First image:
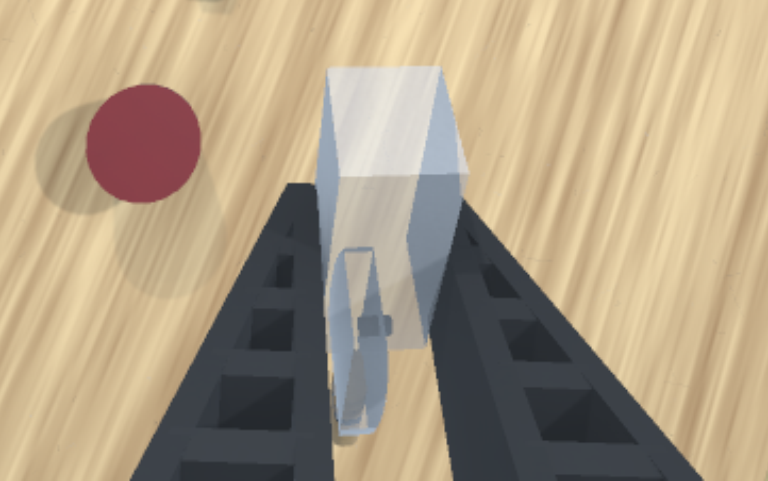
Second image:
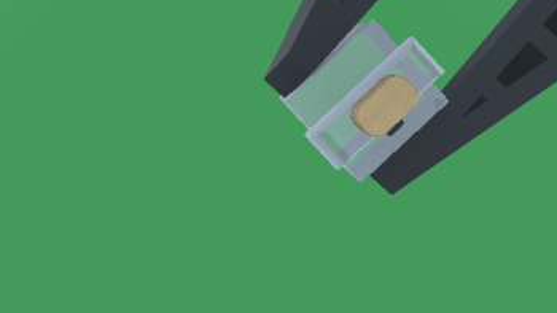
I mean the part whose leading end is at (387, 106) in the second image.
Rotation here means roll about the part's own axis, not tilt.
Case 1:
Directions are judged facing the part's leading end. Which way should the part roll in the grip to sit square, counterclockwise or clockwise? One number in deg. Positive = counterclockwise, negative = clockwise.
5

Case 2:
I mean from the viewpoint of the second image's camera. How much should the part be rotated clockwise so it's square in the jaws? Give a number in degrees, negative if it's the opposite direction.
-5
